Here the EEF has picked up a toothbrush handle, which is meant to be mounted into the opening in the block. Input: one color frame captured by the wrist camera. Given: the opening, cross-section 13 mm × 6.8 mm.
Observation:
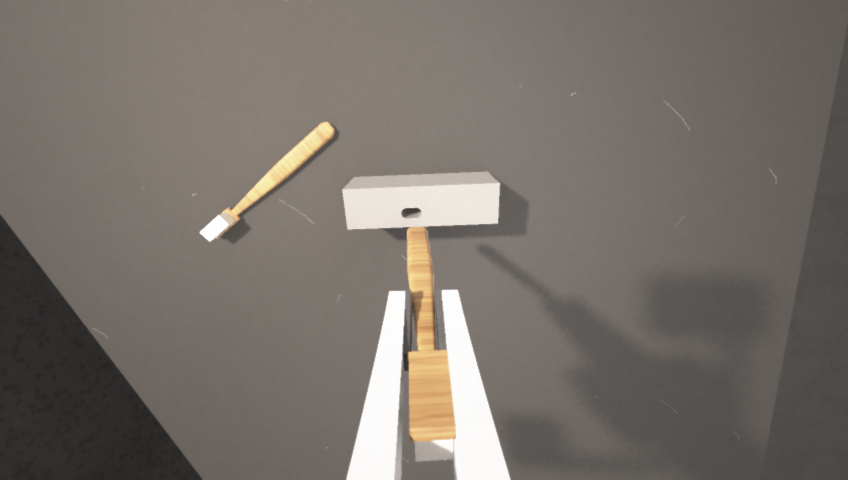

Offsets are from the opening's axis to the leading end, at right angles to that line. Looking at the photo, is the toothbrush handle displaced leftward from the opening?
No
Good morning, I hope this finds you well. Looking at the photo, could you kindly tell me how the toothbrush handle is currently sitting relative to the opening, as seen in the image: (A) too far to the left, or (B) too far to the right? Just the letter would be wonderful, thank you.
B
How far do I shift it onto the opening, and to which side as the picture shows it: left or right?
4 mm to the left
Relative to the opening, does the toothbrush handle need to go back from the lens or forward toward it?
Forward toward the lens, 2 mm.
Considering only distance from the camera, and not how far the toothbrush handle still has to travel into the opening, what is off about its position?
It is too far from the camera
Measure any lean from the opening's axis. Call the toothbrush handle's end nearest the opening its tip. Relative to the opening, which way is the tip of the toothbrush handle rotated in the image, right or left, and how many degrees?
Left, 2 degrees
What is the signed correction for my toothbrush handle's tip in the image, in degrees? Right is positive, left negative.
2°
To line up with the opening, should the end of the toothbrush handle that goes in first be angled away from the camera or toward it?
away
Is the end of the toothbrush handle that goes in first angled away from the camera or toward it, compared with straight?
toward
